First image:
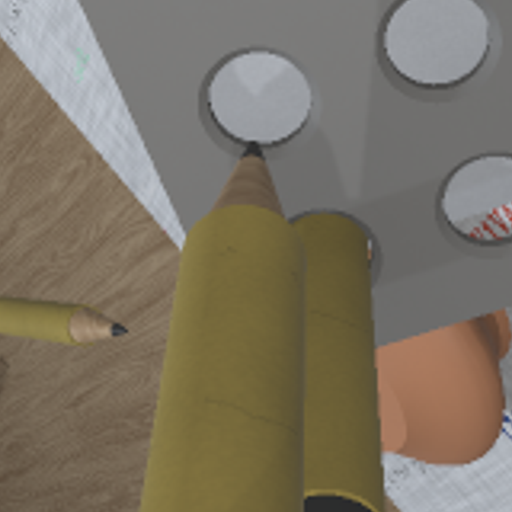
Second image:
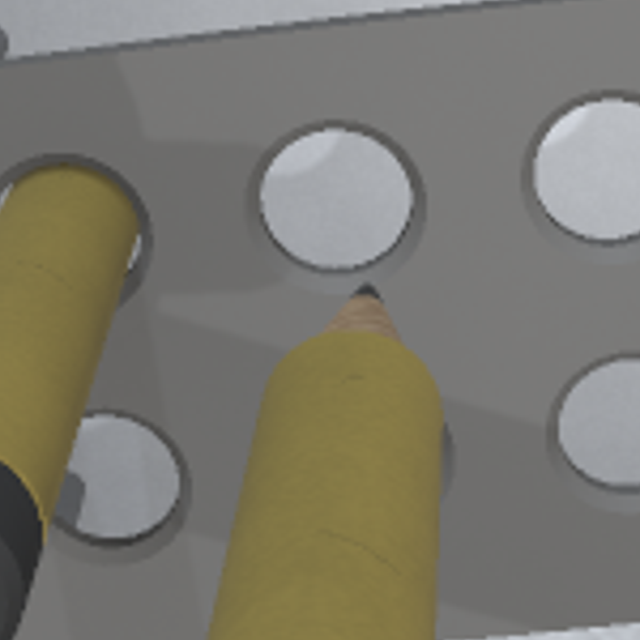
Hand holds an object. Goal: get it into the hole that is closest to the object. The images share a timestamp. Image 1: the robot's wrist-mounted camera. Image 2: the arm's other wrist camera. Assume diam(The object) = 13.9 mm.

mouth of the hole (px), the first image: (259, 105)
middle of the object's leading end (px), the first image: (253, 145)
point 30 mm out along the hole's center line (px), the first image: (250, 194)
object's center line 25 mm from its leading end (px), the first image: (245, 239)
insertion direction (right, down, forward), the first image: [0.00, -0.46, 0.89]
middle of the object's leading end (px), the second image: (367, 290)
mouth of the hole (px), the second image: (335, 208)
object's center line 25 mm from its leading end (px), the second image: (354, 394)
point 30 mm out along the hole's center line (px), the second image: (330, 313)
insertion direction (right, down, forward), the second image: [0.05, -0.38, 0.92]
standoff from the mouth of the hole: 22 mm
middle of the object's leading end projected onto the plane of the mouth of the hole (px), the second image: (368, 216)
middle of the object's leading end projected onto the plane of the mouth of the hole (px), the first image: (260, 84)
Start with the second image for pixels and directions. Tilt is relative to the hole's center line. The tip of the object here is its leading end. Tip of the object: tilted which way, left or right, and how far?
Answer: 2° to the right
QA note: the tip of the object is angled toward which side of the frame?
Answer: Right
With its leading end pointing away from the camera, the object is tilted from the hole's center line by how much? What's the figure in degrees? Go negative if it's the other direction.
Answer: 0
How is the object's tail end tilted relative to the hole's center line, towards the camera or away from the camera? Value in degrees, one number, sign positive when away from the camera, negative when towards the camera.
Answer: 0
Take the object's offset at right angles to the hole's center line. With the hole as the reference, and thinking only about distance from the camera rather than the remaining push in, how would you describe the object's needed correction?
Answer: Closer to the camera
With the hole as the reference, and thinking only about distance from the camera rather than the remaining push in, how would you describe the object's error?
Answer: Further from the camera than the target
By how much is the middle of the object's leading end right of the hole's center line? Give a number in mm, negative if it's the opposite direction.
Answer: 3
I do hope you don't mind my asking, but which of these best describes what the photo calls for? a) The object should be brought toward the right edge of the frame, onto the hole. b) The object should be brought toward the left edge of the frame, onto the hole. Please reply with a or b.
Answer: b
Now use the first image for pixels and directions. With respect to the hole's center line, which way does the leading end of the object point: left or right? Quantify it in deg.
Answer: 0°
